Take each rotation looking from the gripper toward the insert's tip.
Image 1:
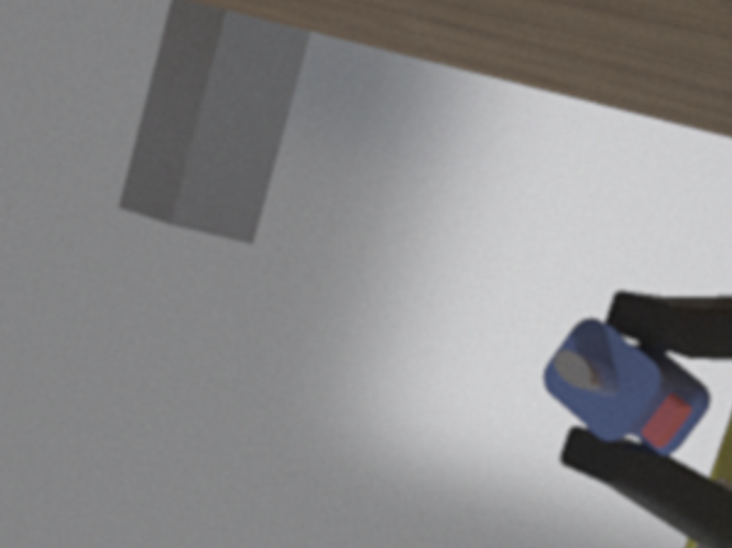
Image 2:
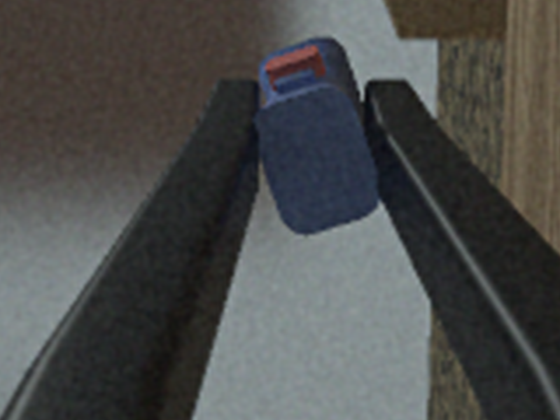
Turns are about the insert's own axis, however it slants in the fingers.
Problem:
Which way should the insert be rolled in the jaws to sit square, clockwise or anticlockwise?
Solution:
Clockwise
